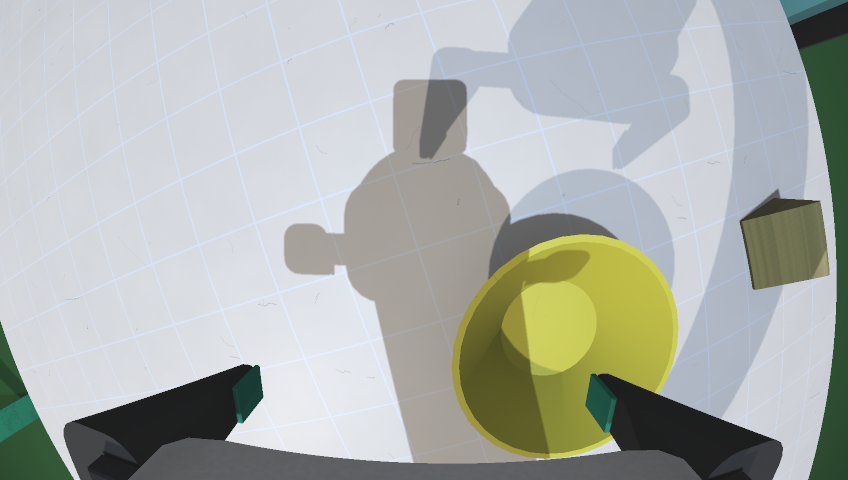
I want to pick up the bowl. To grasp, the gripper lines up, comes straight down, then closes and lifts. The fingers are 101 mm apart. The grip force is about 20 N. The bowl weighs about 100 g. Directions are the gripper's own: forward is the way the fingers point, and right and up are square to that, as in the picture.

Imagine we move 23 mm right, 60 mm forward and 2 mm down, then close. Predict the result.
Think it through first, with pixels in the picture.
Open fingertips: [363, 330] and [585, 332]
Their height above the table: 57 mm
Way in: clear.
Between the pads: nothing. They close 8 mm short of it.
Answer: The fingers miss it, and close on air.

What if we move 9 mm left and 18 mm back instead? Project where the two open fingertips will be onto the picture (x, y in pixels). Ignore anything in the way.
[209, 403] and [578, 421]

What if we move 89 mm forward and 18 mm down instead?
[329, 338] and [521, 343]

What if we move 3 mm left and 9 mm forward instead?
[263, 368] and [568, 377]
